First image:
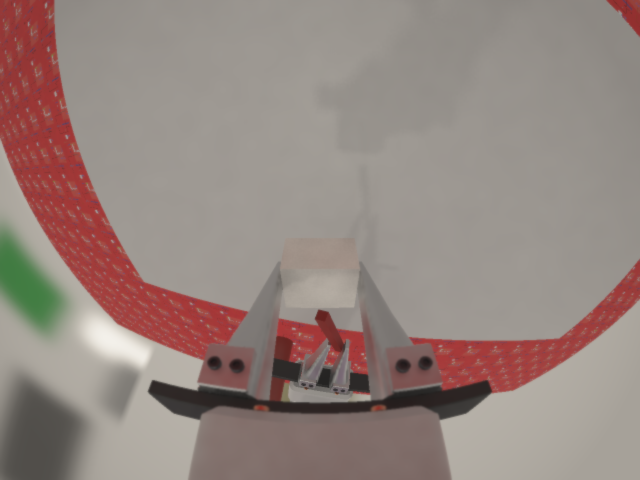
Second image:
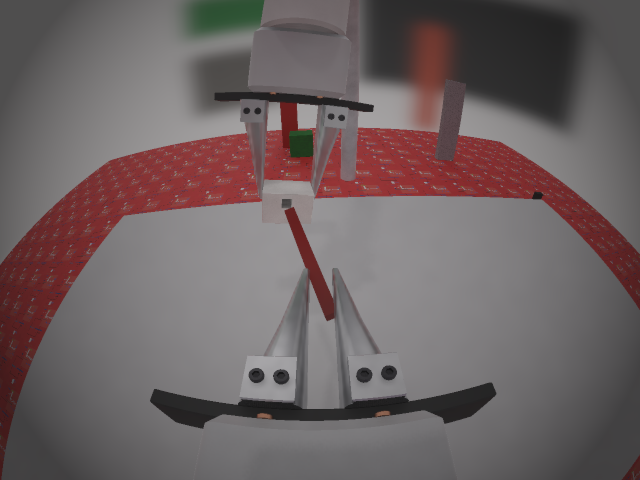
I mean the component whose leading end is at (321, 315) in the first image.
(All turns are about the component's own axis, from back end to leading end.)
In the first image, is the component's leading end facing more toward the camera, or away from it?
Toward

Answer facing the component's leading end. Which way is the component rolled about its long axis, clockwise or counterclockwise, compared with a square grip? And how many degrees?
Clockwise, 10°

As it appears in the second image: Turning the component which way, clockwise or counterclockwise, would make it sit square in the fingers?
Clockwise
